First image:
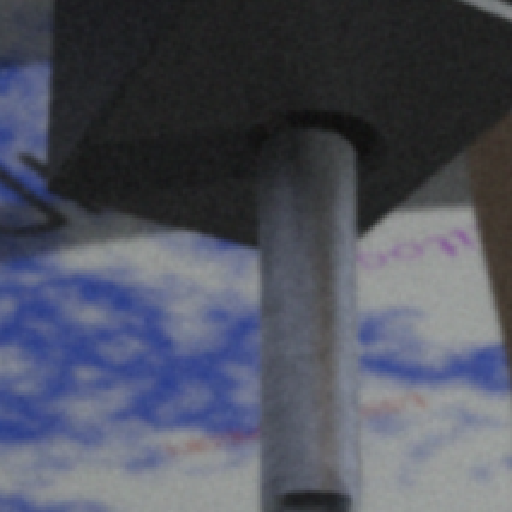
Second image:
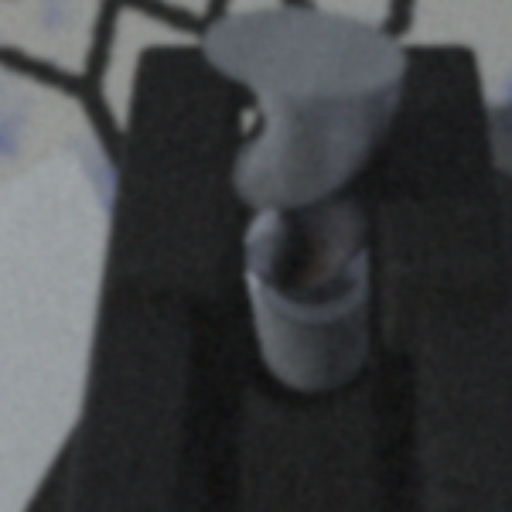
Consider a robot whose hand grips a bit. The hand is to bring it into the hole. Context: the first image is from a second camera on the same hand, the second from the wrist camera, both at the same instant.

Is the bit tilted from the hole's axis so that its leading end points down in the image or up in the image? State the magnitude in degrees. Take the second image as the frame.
0°
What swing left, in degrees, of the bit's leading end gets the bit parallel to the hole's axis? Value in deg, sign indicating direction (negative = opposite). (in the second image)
0
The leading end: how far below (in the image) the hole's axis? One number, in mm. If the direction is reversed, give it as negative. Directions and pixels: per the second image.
0.8
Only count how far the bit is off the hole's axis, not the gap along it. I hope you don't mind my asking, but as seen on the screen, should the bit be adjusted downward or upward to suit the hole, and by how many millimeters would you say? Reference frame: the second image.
Upward, 0.8 mm
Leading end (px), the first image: (306, 148)
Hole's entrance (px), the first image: (314, 152)
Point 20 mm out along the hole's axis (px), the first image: (316, 366)
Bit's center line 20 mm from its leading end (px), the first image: (309, 363)
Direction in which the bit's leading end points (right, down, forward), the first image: [-0.01, -0.96, 0.26]
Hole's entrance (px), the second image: (307, 328)
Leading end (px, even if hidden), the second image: (316, 338)
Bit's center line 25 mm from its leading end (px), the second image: (313, 277)
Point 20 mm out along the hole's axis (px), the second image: (305, 277)
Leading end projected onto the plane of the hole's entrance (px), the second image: (316, 338)
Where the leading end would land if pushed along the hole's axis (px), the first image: (306, 146)
